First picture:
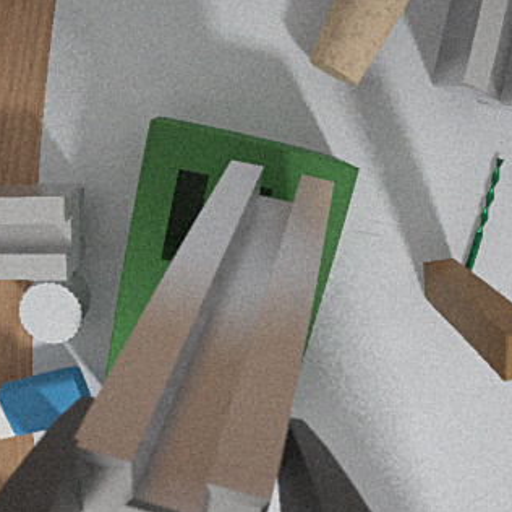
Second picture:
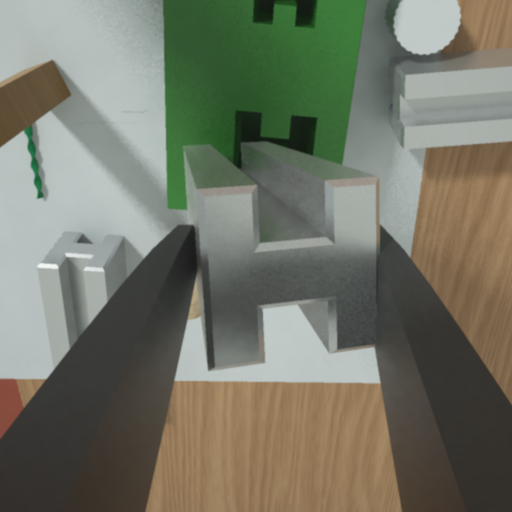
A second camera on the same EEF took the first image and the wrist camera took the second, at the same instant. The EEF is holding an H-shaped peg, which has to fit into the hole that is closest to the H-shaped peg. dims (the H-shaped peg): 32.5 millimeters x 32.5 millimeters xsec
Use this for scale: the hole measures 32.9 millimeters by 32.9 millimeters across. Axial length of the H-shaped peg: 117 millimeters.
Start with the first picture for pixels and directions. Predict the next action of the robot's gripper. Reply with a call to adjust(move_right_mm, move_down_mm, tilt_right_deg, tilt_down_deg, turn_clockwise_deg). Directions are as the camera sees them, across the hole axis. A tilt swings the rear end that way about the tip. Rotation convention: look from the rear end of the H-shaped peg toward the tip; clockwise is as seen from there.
adjust(-19.0, 6.5, 15, -16, 5)
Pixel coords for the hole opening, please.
(215, 224)
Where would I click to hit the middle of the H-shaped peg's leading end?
(275, 213)
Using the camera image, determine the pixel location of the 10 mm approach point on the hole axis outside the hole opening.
(216, 230)
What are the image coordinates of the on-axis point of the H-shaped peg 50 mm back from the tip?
(244, 302)
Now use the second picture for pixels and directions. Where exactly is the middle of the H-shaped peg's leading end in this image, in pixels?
(227, 184)
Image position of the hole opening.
(273, 151)
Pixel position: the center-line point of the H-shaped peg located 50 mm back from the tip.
(244, 206)
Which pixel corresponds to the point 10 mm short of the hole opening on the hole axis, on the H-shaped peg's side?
(272, 161)
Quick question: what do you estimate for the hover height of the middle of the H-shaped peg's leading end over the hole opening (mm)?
13 mm
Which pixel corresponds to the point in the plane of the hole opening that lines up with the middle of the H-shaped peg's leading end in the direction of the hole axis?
(230, 170)
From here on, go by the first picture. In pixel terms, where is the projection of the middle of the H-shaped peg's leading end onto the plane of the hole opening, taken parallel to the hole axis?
(271, 206)
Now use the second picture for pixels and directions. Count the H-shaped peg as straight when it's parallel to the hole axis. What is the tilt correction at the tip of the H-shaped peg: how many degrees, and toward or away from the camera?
20° toward the camera
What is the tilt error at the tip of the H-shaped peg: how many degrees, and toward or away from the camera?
20° away from the camera
